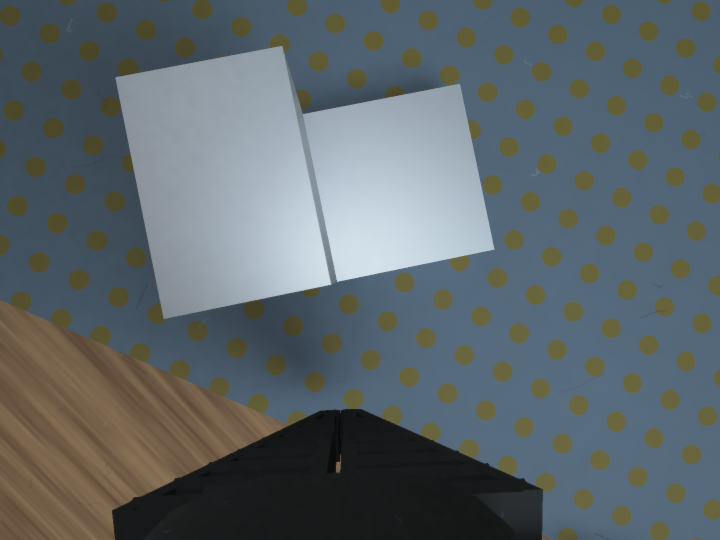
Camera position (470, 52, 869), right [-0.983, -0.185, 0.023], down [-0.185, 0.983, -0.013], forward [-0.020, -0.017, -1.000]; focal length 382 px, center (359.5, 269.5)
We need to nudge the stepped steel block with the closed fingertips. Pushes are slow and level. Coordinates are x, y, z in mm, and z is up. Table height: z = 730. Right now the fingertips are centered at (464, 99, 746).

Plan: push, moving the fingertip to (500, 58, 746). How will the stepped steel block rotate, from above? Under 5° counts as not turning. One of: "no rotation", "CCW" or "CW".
CW

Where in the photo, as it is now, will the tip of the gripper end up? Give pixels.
(256, 277)
